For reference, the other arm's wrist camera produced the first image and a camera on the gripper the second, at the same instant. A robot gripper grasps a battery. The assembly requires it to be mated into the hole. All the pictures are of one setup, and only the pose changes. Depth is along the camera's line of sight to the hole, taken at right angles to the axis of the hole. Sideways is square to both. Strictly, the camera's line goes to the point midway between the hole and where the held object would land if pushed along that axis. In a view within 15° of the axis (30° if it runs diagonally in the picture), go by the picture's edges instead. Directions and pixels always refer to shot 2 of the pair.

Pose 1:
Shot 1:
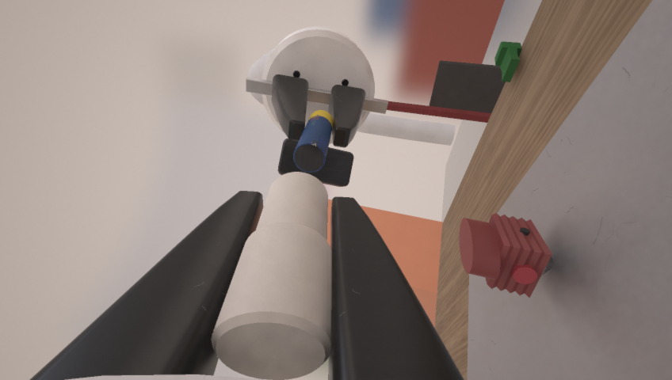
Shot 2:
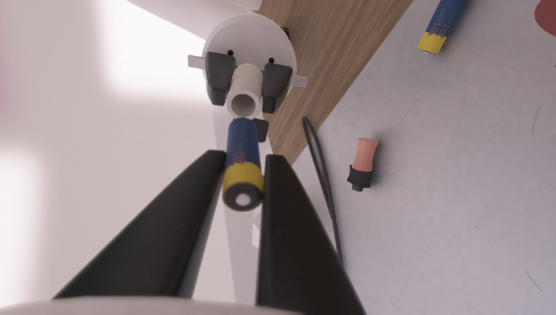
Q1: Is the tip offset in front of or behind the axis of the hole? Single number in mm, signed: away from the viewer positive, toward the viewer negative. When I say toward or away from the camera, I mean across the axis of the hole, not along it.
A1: +0.9
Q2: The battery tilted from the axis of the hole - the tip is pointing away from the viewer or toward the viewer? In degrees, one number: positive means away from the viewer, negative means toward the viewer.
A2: +2

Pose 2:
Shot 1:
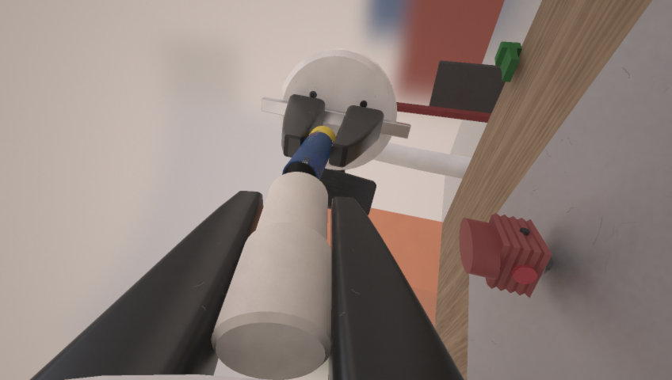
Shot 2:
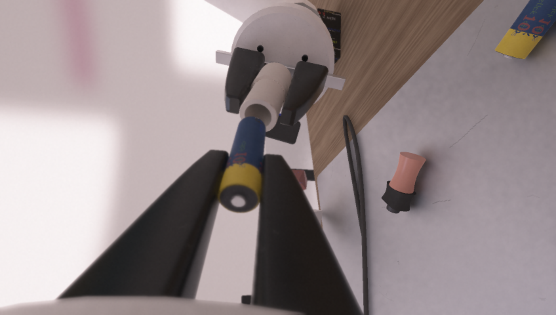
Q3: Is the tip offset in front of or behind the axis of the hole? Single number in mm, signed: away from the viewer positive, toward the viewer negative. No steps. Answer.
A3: +1.7
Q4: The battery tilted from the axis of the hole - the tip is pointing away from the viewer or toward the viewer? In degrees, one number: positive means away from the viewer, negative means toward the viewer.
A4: +7

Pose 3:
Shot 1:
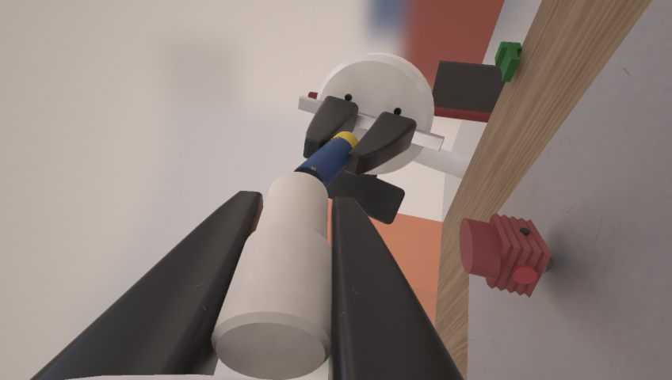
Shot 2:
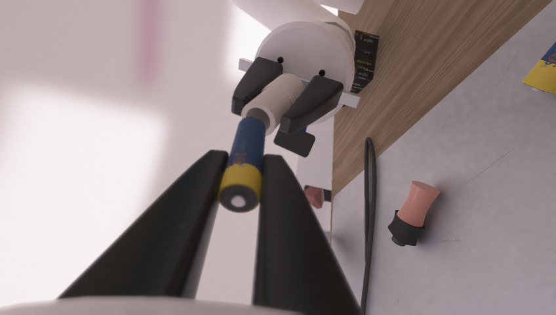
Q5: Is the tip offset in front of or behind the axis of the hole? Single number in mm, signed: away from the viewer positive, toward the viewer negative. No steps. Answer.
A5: -2.7
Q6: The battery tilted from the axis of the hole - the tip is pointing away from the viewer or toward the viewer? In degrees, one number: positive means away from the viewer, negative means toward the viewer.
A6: +14
